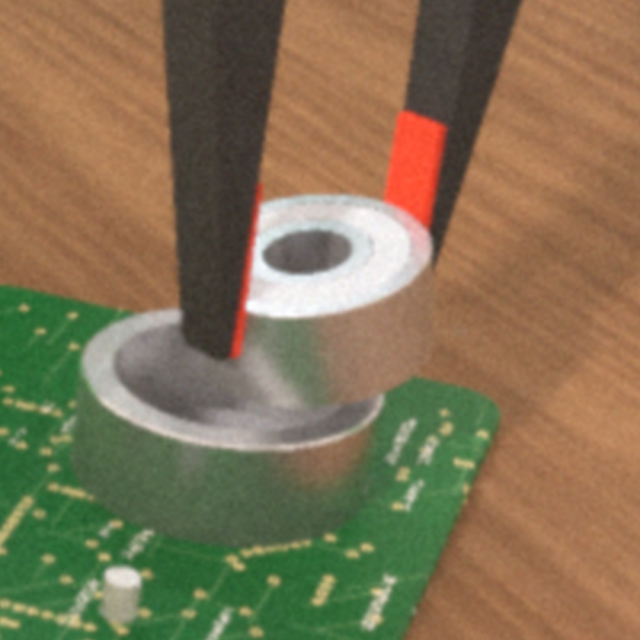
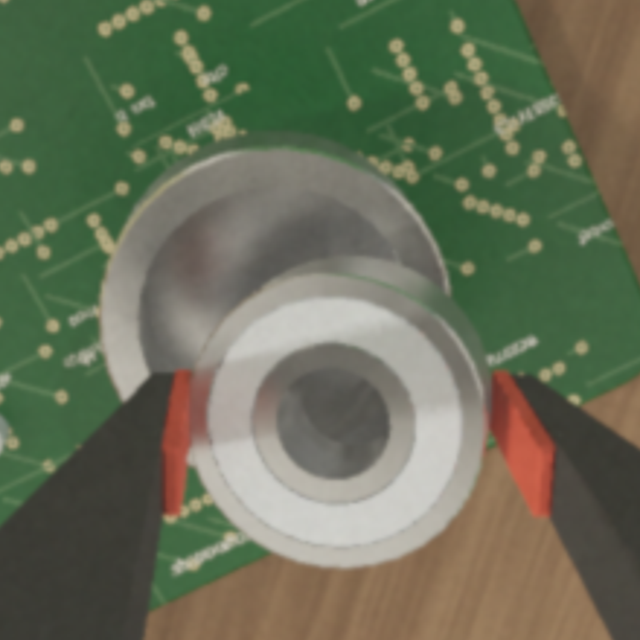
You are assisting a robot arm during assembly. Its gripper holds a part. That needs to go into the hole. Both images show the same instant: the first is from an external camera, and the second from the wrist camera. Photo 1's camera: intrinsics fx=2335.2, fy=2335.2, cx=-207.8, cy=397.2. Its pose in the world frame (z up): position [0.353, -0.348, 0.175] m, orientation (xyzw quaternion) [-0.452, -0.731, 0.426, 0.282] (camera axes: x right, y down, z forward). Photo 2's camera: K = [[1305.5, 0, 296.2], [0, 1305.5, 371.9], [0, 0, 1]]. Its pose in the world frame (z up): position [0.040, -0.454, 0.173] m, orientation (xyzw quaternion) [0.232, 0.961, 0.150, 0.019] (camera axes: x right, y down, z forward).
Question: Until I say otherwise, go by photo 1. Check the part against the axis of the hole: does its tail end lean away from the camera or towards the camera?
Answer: towards
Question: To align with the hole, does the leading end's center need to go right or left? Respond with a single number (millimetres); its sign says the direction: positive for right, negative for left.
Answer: -11
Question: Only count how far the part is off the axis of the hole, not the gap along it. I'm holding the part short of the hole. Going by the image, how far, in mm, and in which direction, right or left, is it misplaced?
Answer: 11 mm, right
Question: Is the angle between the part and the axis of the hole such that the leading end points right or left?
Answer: right
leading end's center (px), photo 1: (316, 342)
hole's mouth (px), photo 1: (230, 373)
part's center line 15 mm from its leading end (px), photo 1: (307, 252)
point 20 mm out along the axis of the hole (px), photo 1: (247, 246)
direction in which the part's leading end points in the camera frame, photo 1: [0.19, 0.83, 0.52]
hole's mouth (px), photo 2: (276, 324)
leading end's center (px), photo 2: (352, 393)
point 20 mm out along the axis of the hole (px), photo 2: (279, 372)
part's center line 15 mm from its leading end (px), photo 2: (332, 424)
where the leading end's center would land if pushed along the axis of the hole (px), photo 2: (348, 380)
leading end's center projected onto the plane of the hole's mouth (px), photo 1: (310, 376)
